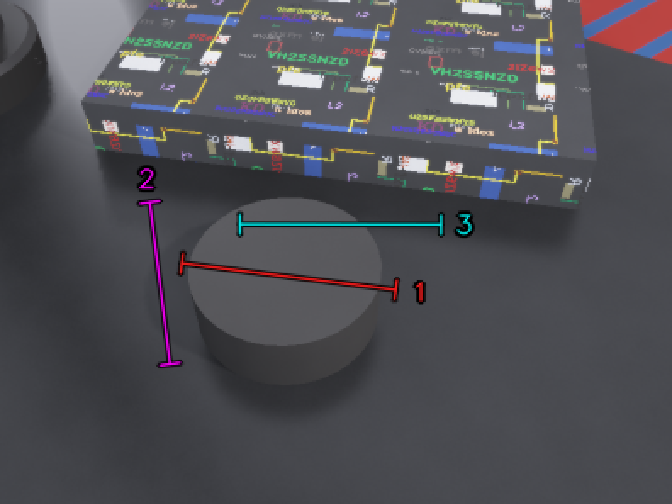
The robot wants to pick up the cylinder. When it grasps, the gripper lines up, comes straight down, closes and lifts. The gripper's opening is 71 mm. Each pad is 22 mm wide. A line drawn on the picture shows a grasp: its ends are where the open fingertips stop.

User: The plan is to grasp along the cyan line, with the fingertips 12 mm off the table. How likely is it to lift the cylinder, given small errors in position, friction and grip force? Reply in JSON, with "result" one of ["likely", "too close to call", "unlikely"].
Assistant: {"result": "unlikely"}
